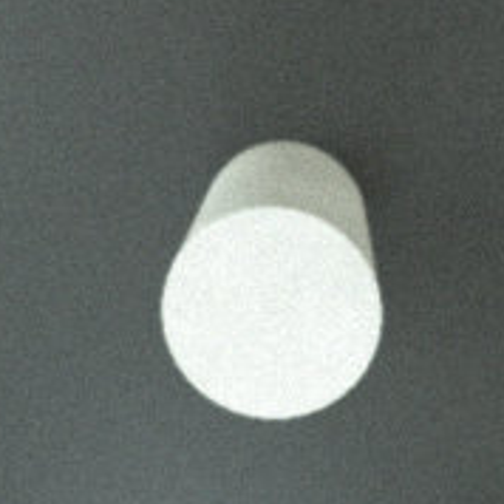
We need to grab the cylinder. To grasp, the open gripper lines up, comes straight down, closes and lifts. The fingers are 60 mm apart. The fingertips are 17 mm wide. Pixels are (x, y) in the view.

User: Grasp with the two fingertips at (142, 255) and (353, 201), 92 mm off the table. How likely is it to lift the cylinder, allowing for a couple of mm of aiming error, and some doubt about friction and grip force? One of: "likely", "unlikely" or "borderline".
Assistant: borderline
